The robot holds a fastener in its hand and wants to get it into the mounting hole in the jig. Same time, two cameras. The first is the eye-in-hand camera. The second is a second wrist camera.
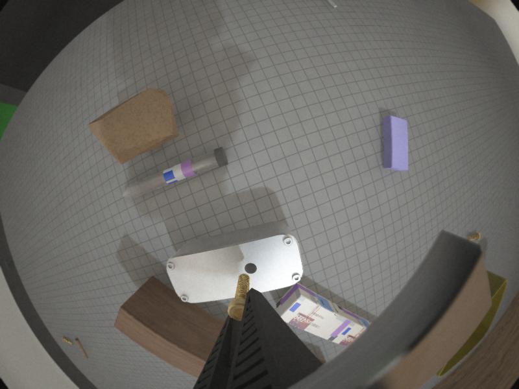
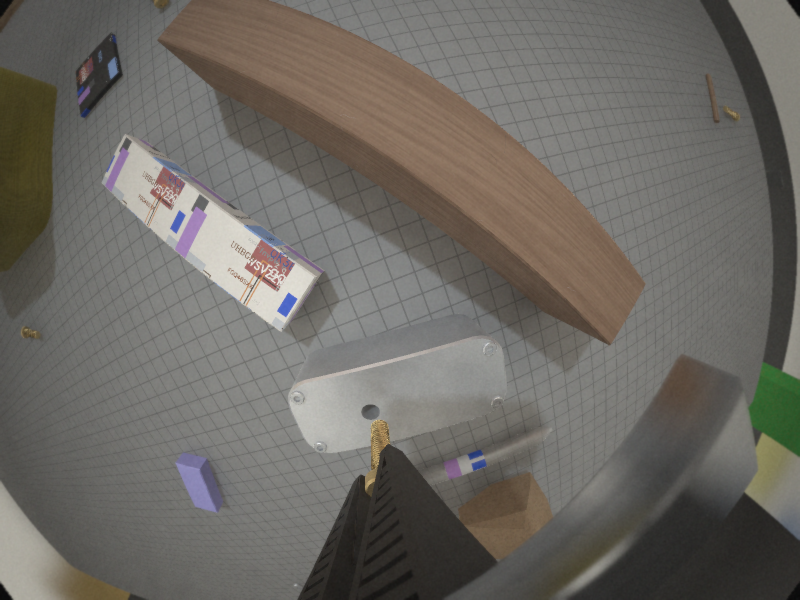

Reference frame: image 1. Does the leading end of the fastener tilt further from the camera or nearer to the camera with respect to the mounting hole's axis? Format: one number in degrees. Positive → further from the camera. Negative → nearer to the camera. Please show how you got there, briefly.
If it were straight, the fastener would be seen about 29° from end-on
It's seen about 29° from end-on
Its tail end leans 29 - 29 = 0°
=> 0
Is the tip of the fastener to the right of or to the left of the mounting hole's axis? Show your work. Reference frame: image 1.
Leading end at (244, 278), mounting hole at (250, 268)
Gap along the axis ≈ 10.1 mm
Pushed straight in, it lands at (245, 269)
Its miss has a component of 5.1 px to the left
Scale that way ≈ 1.81 px/mm
Offset = 5.1 / 1.81 = 2.8 mm
=> Left
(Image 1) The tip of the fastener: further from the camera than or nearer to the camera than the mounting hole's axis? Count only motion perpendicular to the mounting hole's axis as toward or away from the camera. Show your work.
Image 1: leading end at (244, 278), mounting hole at (250, 268)
Image 2: leading end at (379, 426), mounting hole at (370, 412)
Let g be the gap along the axis, d the offset away from image 1's camera, and s the offset to the right in image 1
s ≈ -2.8 mm
In image 1 it looks 5.4 mm out along the axis: 0.44 g + 0.9 d + 0.03 s = 5.4
In image 2 it looks 4.8 mm out along the axis: 0.55 g - 0.83 d - 0.07 s = 4.8
Solving: g = 10.1 mm, d = 1.2 mm
=> Further
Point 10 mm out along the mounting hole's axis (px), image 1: (250, 276)
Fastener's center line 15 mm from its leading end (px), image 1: (242, 294)
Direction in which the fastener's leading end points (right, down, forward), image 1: [-0.01, -0.08, 1.00]
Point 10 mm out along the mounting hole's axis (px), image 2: (370, 428)
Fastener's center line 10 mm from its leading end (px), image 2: (380, 445)
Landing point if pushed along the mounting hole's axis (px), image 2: (378, 410)
